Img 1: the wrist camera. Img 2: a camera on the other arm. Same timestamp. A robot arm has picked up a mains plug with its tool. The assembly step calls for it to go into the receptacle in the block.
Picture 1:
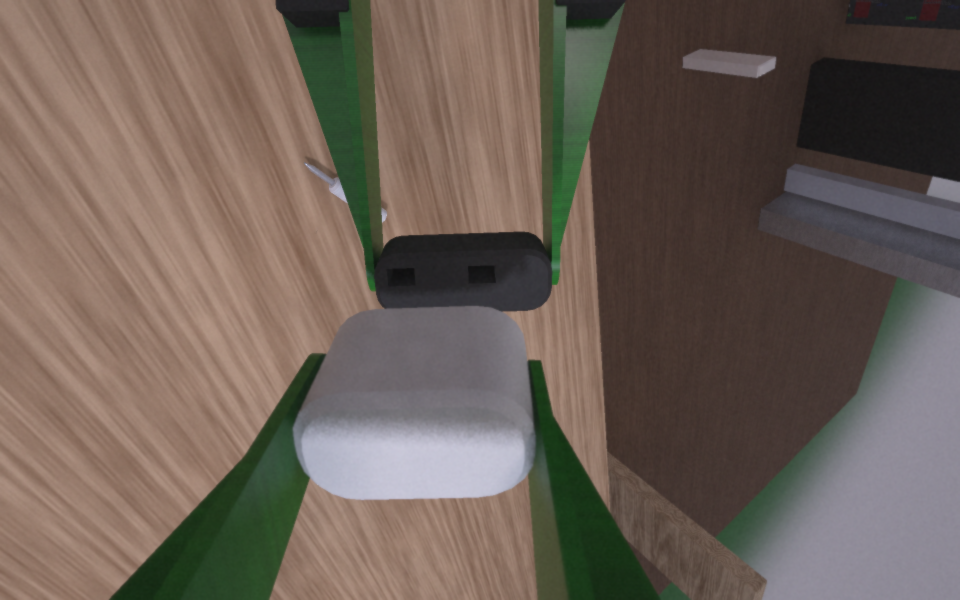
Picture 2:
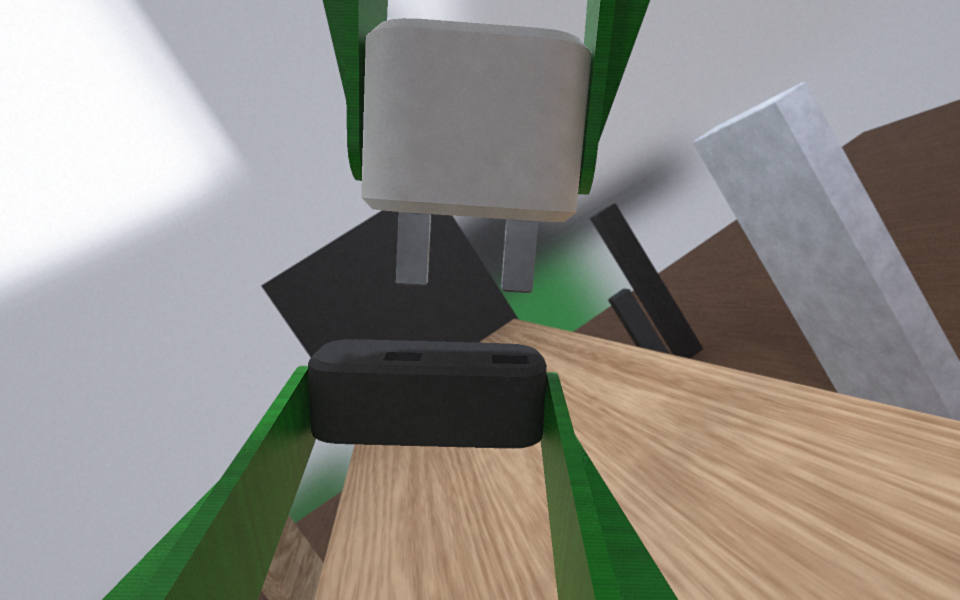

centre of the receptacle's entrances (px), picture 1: (441, 275)
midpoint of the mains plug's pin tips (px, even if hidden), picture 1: (436, 318)
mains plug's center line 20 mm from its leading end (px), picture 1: (429, 362)
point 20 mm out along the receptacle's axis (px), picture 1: (438, 307)
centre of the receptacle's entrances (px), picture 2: (456, 357)
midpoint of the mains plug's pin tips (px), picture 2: (464, 287)
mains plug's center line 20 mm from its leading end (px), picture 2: (470, 191)
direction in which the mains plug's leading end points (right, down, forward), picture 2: [-0.07, 0.98, 0.18]
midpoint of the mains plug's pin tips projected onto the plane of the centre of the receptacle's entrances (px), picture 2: (462, 348)
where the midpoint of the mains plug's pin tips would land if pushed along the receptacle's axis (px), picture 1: (439, 296)
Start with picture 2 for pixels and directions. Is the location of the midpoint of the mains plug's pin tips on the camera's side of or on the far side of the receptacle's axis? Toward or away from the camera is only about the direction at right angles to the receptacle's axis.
far side
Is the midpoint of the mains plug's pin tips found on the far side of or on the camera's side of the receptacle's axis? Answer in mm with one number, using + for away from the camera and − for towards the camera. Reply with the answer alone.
6
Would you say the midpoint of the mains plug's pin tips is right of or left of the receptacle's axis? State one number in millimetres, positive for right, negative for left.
1
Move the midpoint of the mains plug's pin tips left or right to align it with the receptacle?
left
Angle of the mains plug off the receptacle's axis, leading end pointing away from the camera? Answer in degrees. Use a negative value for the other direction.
-2.6
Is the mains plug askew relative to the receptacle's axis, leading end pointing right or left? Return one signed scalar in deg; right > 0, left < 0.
-2.4
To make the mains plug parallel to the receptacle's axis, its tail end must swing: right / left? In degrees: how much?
2.4° left
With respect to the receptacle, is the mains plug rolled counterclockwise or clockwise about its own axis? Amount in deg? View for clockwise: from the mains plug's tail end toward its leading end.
1.0° counterclockwise
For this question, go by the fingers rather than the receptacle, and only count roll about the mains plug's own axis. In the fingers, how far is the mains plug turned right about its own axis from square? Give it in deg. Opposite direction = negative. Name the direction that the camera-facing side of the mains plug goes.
4.3
